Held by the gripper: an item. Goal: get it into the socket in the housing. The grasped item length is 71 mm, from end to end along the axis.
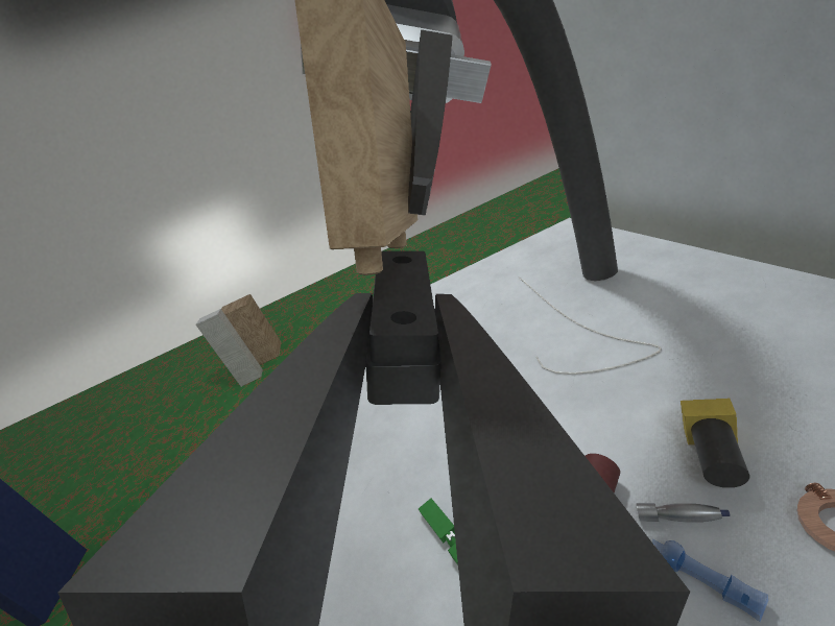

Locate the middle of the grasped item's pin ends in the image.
(385, 257)
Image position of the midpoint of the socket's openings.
(402, 284)
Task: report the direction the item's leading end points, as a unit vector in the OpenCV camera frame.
[0.07, 0.95, 0.31]
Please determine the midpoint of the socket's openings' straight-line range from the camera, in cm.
13.8 cm
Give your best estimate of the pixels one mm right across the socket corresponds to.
2.9
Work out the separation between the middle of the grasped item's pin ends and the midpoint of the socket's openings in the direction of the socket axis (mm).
8.8 mm
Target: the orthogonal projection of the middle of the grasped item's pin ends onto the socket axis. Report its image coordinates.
(402, 260)
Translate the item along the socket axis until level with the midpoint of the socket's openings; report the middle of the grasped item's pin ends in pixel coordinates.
(386, 281)
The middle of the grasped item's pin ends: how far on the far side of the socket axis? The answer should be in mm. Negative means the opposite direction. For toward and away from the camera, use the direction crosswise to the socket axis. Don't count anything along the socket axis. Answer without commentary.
2.4
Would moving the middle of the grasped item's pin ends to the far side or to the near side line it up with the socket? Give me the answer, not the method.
near side
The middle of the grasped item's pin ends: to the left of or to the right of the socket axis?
left
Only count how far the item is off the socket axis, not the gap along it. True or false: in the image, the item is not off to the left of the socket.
False
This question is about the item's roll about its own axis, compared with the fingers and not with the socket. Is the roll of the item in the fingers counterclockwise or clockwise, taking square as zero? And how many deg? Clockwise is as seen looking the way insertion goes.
clockwise, 11.0 degrees
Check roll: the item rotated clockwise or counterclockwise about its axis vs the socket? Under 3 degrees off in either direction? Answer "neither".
clockwise
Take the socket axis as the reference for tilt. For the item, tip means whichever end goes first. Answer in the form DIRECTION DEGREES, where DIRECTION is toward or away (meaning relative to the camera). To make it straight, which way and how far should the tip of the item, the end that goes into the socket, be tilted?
away 12.1
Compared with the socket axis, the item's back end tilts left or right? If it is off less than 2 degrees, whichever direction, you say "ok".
left
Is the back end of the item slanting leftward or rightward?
It slants leftward.
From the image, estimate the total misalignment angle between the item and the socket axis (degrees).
12.9 degrees
